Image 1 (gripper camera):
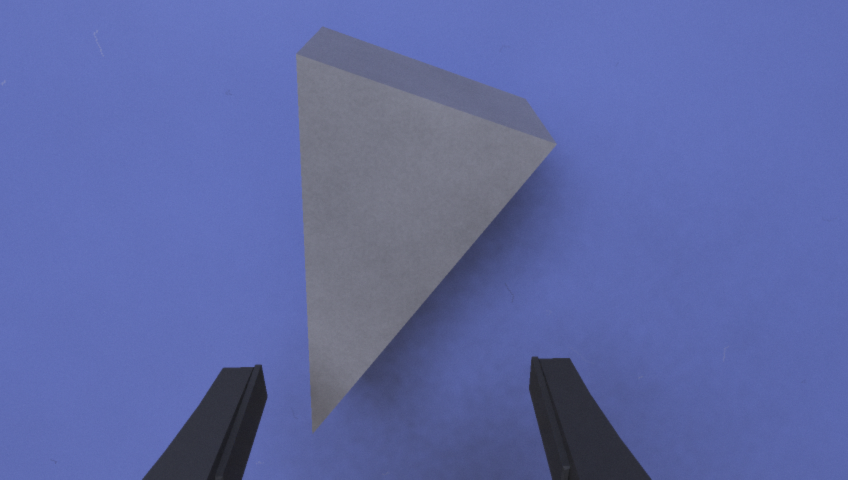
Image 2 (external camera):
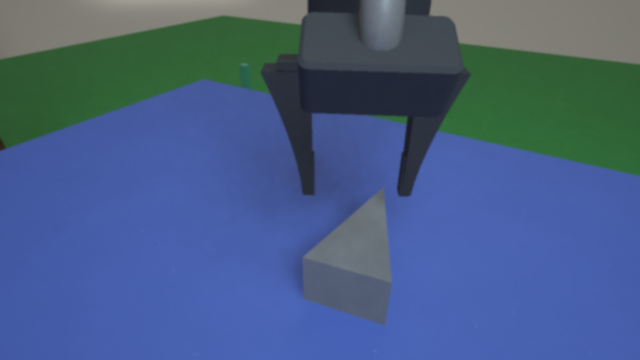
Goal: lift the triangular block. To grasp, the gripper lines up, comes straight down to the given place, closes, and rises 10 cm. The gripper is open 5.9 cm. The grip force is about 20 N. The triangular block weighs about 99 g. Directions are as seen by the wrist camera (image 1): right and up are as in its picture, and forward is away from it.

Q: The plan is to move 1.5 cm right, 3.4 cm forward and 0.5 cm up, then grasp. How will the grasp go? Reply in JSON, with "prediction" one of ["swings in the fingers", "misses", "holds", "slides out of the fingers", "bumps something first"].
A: {"prediction": "bumps something first"}

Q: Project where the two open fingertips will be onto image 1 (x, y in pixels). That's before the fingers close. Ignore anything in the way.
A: [352, 334] and [562, 328]
